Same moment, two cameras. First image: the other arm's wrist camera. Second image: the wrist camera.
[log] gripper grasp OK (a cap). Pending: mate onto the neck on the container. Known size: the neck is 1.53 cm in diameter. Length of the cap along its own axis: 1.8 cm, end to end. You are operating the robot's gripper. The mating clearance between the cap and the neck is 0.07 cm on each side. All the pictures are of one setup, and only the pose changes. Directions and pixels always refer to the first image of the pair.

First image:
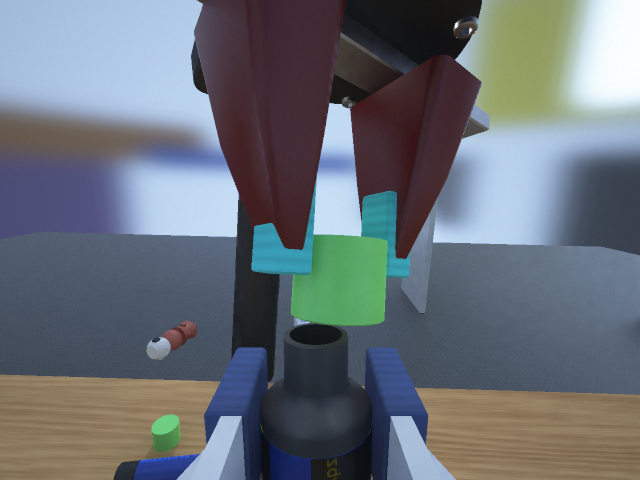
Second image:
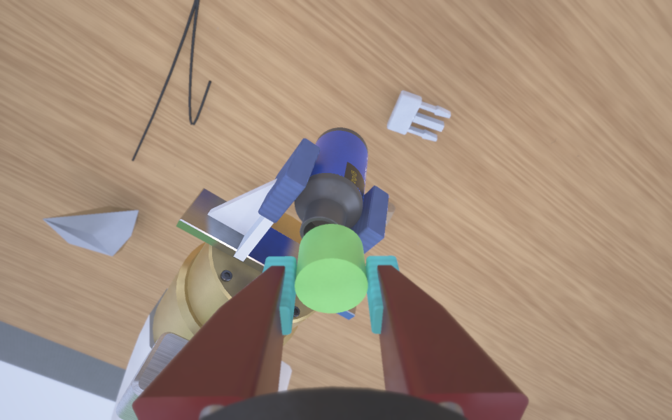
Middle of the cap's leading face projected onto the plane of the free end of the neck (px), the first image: (336, 333)

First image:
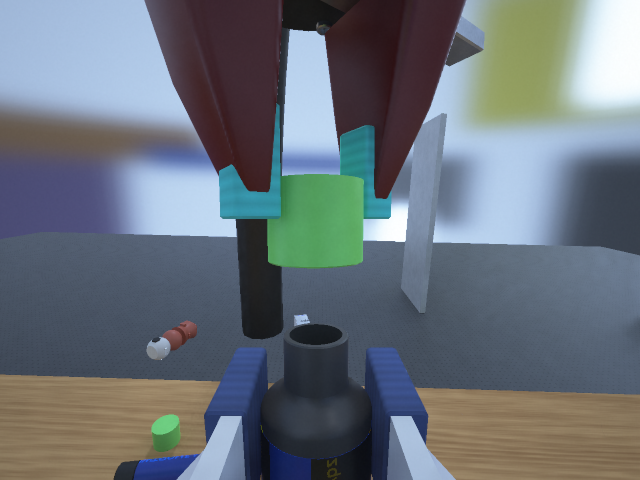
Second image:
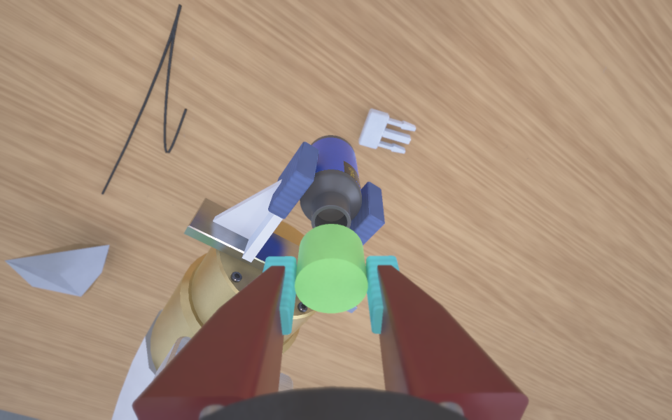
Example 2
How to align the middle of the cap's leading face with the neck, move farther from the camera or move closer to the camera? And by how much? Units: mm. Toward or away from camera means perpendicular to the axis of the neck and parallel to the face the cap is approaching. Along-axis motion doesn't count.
0.0 mm
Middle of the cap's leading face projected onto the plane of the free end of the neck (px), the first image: (315, 333)

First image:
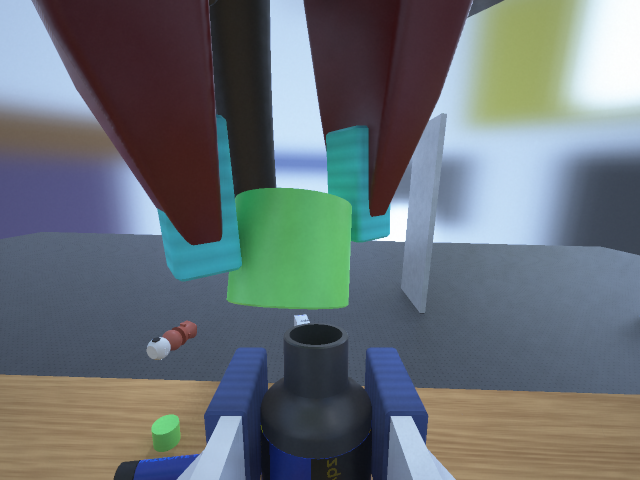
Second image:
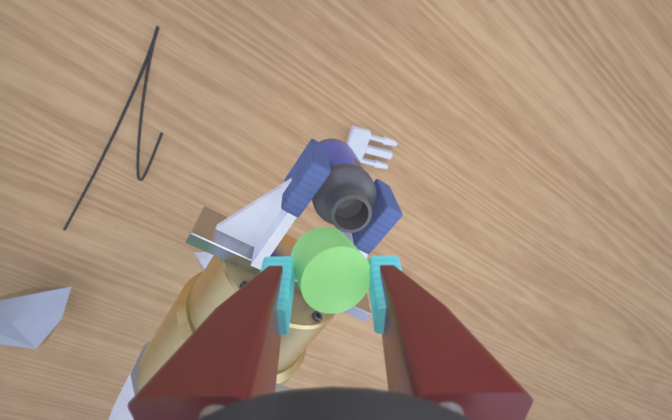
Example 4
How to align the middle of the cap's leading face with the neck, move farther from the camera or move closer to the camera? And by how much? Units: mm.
14.5 mm farther
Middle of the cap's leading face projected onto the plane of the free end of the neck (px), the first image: (289, 364)
